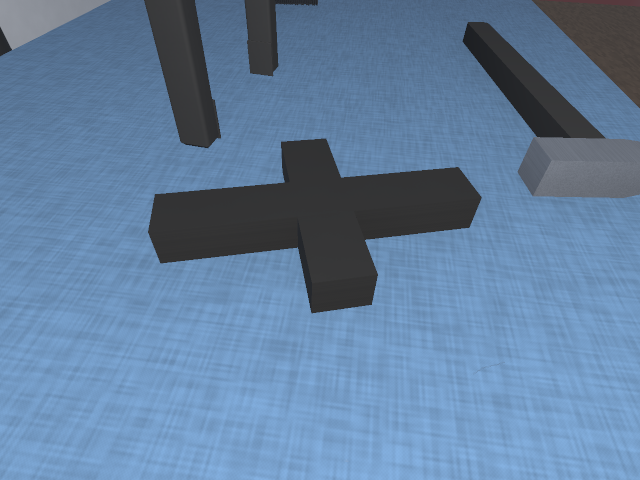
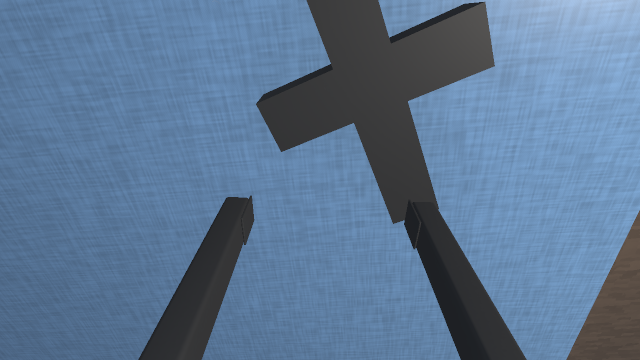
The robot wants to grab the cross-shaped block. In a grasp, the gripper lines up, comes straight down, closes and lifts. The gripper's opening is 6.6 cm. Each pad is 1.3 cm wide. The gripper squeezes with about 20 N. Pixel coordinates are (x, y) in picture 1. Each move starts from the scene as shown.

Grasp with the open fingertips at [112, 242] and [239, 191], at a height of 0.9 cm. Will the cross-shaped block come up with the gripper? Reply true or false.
false

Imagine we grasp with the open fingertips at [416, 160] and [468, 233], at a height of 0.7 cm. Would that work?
Yes.

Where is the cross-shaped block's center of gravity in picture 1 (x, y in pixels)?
[319, 211]

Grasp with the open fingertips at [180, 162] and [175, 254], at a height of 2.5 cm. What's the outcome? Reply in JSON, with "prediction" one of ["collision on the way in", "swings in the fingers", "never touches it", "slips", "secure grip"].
{"prediction": "never touches it"}

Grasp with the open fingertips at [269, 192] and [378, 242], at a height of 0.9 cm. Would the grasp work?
Yes.

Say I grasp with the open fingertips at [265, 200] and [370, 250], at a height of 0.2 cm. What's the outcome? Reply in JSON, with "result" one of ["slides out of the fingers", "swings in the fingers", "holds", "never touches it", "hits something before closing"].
{"result": "holds"}

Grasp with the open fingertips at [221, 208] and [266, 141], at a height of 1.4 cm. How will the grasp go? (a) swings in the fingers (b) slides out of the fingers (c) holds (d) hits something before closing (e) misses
d

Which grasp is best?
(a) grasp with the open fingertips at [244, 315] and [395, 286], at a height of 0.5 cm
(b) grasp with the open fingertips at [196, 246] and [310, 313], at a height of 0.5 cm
(a)

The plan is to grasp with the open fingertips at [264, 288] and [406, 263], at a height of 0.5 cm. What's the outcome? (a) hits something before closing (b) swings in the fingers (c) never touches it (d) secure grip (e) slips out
d

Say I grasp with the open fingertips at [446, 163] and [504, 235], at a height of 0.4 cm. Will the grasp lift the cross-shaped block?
No
